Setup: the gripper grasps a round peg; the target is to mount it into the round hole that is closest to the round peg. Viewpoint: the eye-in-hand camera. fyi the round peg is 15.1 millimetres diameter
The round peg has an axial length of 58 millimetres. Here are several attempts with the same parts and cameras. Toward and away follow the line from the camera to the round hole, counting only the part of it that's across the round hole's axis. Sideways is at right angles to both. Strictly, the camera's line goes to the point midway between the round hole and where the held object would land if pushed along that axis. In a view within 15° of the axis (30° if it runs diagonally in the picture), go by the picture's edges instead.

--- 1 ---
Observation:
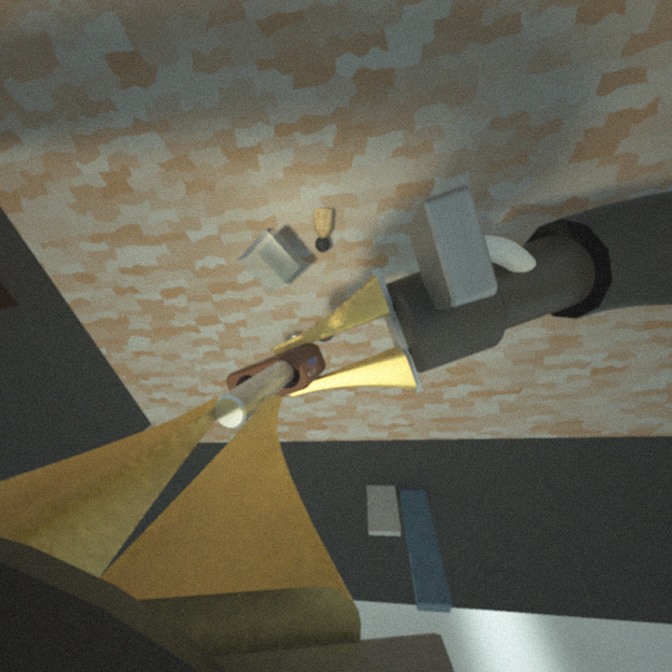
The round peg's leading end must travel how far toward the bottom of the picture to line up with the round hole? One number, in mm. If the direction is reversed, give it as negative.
3.3

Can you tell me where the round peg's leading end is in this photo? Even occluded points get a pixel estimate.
[283, 371]

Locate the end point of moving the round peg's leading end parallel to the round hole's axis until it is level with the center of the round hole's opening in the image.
[285, 370]

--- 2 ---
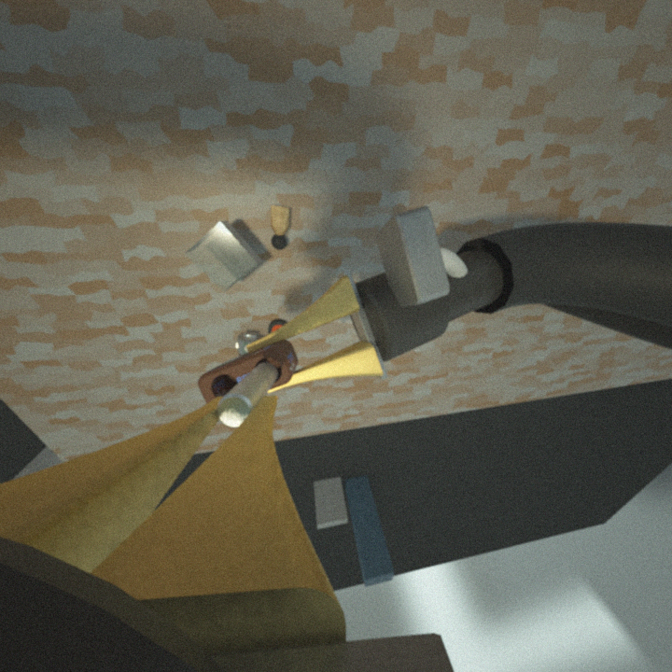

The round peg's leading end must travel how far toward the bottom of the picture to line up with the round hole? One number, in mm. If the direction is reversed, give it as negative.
0.0

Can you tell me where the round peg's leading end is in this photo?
[266, 373]

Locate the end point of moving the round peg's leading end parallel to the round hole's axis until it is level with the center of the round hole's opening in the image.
[268, 371]

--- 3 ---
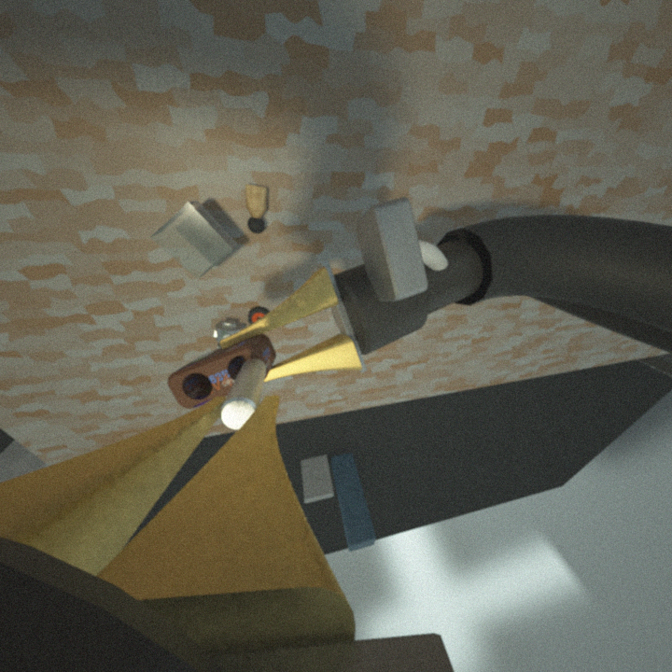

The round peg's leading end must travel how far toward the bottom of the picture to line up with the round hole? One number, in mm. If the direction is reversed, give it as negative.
0.4

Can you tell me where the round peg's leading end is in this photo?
[254, 369]

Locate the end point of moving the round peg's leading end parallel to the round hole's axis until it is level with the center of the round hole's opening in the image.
[255, 367]

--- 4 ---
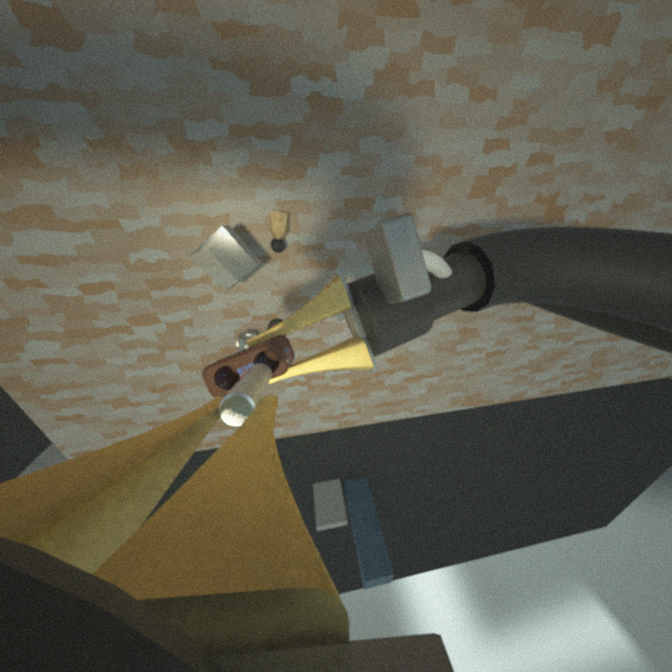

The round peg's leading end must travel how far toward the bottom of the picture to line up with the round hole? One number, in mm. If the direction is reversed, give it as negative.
-3.0

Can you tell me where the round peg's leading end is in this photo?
[260, 374]

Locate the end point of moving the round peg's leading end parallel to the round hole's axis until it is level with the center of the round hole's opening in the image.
[267, 366]

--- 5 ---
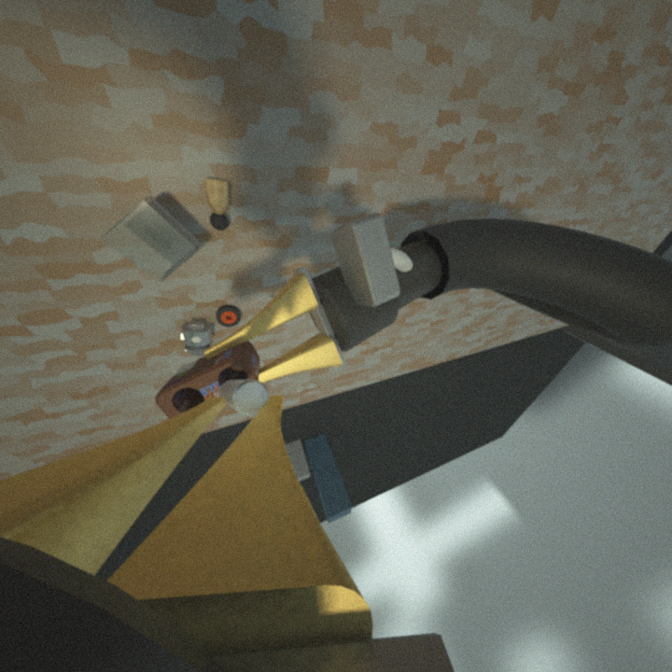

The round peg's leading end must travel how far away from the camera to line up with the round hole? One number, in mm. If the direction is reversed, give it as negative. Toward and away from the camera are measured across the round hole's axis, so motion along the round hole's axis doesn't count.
-2.9

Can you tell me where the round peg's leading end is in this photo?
[231, 391]

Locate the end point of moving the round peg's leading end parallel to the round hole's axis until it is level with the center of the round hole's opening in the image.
[234, 383]

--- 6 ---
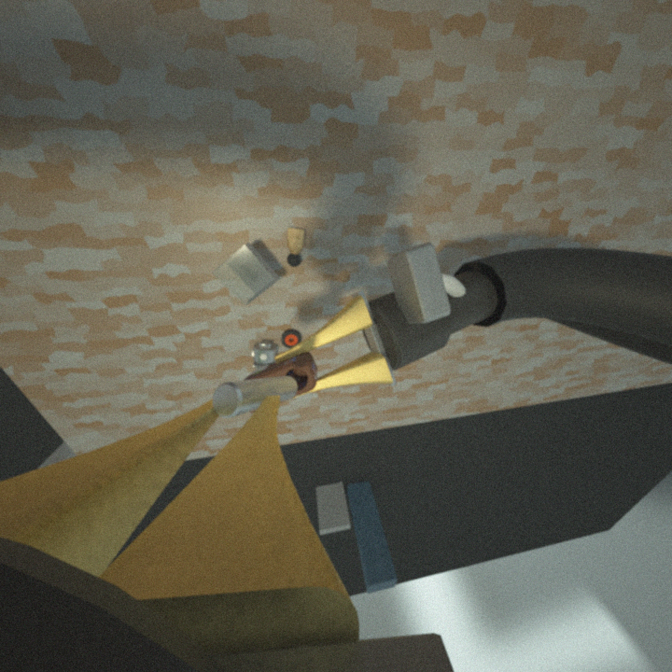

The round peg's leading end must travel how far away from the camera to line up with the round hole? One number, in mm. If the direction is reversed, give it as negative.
2.9

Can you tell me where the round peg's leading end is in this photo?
[287, 387]

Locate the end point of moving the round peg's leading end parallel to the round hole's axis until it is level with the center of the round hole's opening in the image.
[293, 374]
